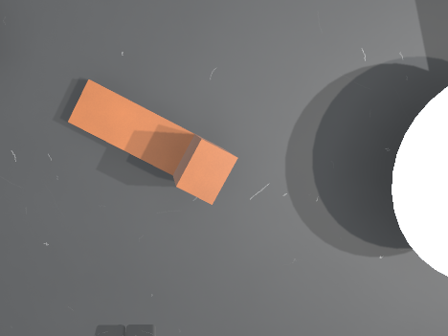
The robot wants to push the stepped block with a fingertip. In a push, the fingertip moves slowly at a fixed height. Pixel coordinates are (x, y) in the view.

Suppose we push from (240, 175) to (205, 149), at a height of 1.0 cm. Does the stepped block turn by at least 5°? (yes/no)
yes
